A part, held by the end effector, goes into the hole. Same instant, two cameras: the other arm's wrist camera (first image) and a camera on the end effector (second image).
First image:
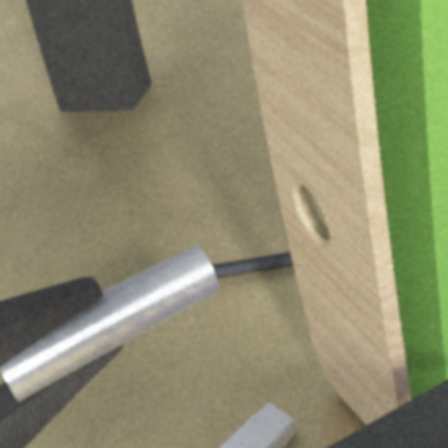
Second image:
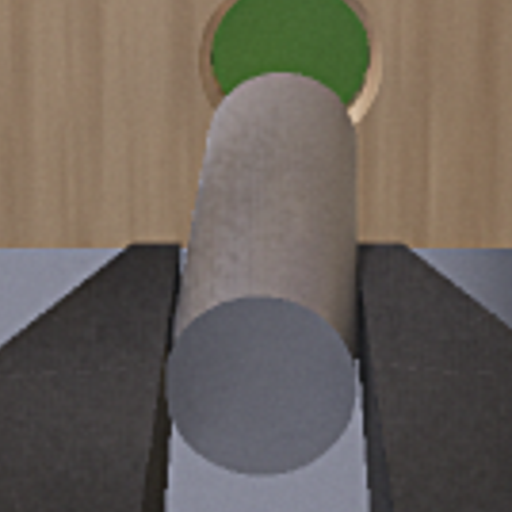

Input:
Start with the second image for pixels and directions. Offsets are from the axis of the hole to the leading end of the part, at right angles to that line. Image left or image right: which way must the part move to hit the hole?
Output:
Image right
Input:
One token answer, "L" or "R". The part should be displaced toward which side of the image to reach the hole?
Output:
R
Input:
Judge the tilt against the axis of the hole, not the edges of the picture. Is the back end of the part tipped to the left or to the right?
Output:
left
